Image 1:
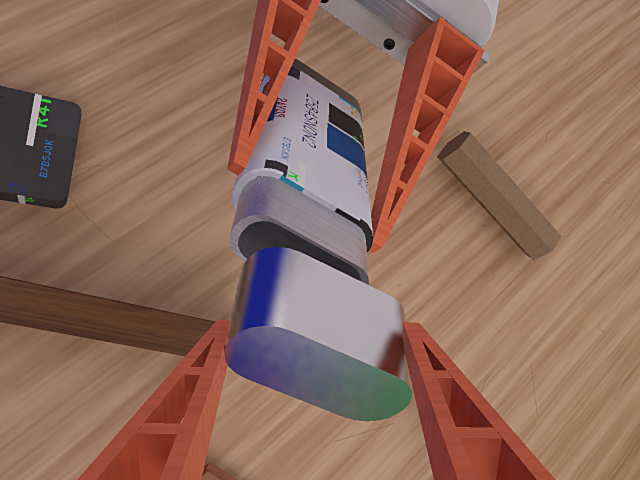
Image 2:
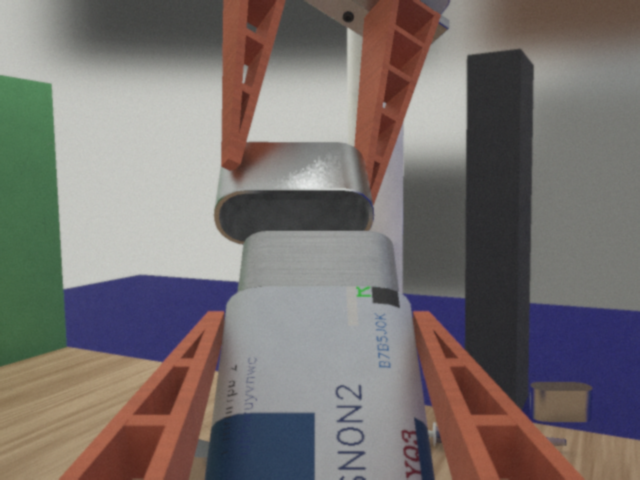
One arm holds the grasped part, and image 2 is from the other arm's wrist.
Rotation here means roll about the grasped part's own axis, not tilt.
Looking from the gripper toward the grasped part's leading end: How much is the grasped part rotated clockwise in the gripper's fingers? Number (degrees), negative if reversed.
31
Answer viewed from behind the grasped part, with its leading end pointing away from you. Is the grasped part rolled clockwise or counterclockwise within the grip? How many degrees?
Clockwise, 31°
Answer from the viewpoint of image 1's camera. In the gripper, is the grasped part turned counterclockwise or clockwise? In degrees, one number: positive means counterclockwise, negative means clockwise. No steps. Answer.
-31
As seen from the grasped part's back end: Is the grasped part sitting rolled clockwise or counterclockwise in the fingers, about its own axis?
Clockwise
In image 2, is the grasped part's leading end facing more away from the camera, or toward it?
Toward
